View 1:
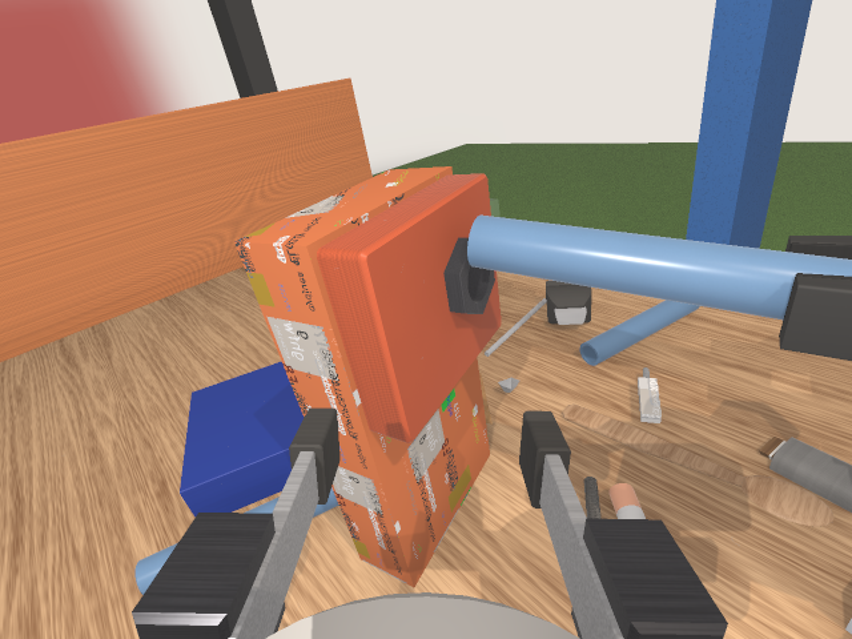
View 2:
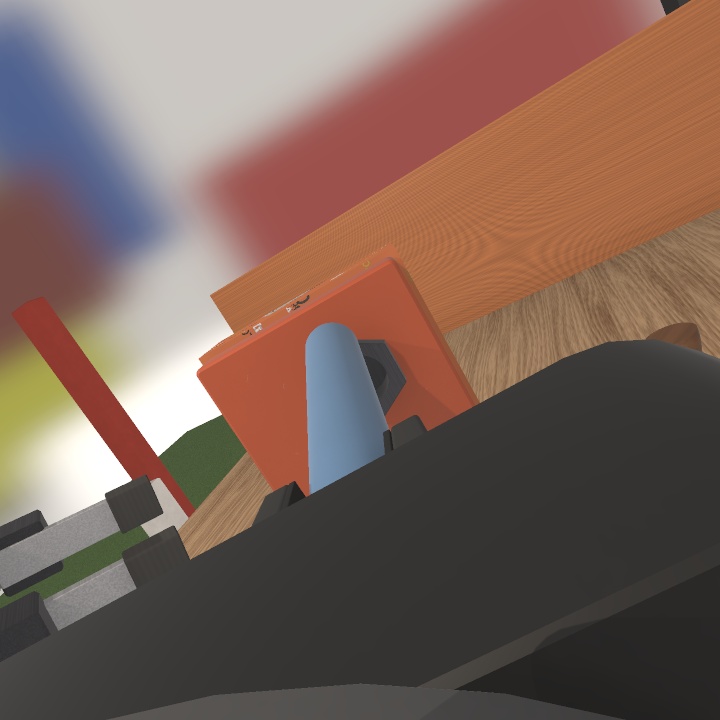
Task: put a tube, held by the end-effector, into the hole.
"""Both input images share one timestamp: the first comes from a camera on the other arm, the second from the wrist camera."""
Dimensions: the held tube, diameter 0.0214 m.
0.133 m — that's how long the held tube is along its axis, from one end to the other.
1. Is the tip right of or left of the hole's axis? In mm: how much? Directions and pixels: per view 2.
11.7 mm left
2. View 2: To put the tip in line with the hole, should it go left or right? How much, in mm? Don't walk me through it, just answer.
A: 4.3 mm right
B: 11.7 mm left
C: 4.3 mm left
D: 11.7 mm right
D
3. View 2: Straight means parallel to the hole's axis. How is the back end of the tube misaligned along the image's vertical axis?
Tilted down
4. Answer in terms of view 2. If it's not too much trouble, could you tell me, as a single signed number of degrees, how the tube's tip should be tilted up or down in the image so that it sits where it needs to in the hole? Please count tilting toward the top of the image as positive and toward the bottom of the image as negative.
-5°
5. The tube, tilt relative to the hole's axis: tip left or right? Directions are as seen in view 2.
Left
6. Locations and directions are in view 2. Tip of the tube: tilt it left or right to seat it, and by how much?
Right by 7°
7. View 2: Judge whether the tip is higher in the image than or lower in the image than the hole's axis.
Higher
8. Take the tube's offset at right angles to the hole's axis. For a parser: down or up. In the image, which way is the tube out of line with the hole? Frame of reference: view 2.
up
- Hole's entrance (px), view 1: (479, 277)
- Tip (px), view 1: (477, 241)
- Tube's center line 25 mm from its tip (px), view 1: (536, 250)
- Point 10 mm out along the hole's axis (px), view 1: (500, 279)
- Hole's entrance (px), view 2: (361, 381)
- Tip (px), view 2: (332, 348)
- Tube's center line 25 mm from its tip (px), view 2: (336, 369)
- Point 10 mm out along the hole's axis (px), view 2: (361, 388)
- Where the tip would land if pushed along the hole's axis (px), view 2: (332, 347)
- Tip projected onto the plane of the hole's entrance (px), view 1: (471, 241)
